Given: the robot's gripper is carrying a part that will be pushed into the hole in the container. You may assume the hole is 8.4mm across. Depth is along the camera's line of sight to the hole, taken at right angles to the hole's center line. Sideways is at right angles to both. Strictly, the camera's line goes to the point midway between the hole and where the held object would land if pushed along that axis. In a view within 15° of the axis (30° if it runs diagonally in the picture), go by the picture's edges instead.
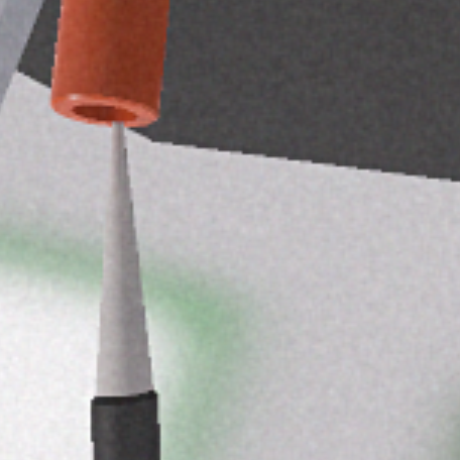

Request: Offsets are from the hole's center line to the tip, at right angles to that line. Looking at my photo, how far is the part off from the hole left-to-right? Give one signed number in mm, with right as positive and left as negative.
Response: +1.7 mm
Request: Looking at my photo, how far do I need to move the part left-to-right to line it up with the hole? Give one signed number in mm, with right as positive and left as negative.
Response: -1.7 mm
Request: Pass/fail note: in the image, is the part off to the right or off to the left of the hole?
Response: Off to the right
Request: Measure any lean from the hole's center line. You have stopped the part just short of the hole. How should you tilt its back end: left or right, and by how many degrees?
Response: Left, 7°
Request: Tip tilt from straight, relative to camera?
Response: 11° toward the camera.
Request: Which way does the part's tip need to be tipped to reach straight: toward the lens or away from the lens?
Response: Away from the lens, by 11°.
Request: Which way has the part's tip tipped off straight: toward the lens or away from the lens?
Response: Toward the lens, by 11°.
